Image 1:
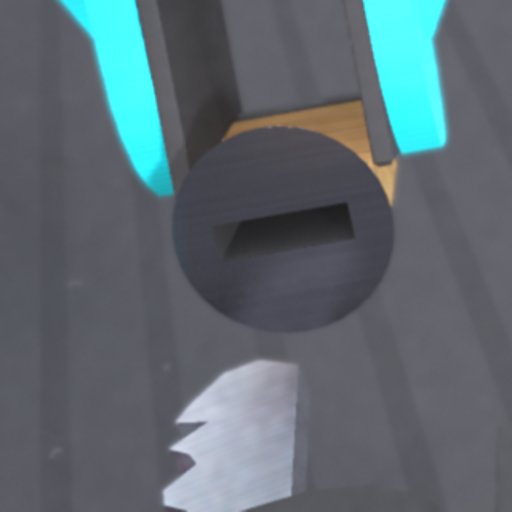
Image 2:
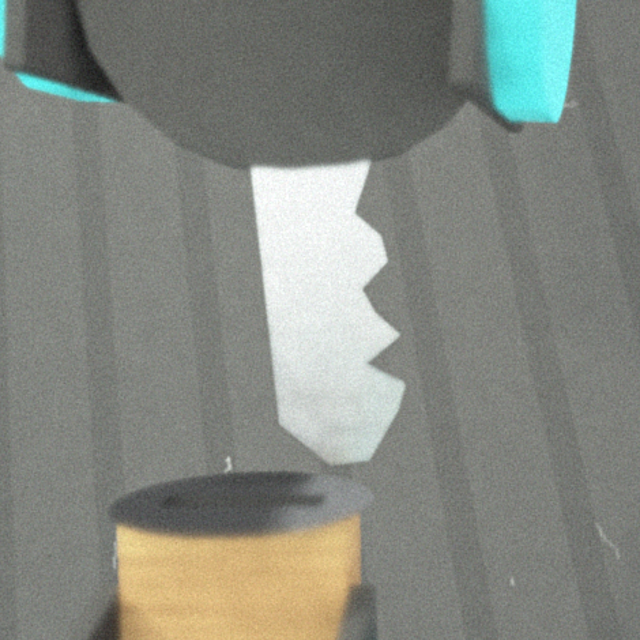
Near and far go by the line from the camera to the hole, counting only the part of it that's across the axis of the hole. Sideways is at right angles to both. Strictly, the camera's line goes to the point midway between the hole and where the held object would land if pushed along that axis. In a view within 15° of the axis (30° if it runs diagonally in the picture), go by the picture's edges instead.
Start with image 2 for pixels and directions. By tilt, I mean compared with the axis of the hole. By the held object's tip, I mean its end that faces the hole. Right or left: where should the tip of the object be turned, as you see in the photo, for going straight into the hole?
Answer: left
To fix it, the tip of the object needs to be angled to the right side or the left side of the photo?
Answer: It needs to be angled to the left side.
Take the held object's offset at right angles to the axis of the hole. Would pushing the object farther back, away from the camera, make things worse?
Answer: Yes
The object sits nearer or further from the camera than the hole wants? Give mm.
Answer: Further, 8.5 mm.
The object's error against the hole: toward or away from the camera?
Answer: Away
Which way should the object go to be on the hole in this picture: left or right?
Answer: left
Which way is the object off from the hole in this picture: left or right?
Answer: right
